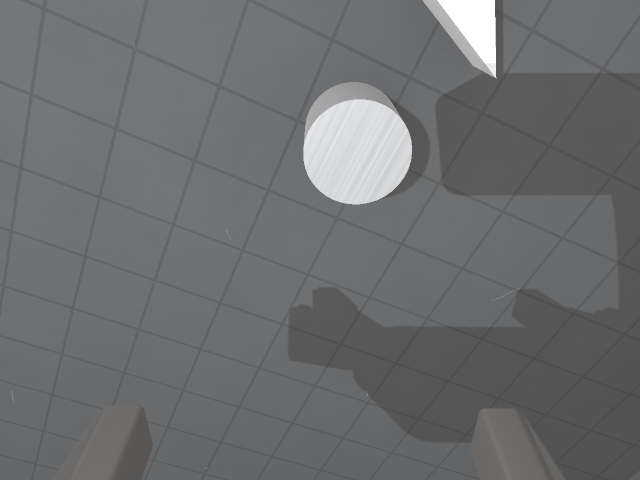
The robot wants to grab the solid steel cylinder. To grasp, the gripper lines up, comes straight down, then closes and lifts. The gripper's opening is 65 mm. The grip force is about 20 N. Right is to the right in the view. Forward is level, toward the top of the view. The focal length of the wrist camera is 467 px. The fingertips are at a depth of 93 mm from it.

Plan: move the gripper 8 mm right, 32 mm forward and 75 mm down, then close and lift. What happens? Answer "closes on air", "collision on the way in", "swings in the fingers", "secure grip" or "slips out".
closes on air

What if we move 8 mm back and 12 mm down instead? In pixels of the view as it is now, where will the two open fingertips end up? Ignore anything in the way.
[172, 404] and [453, 406]

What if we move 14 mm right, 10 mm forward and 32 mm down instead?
[237, 291] and [498, 293]

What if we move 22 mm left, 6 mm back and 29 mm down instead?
[102, 350] and [352, 352]
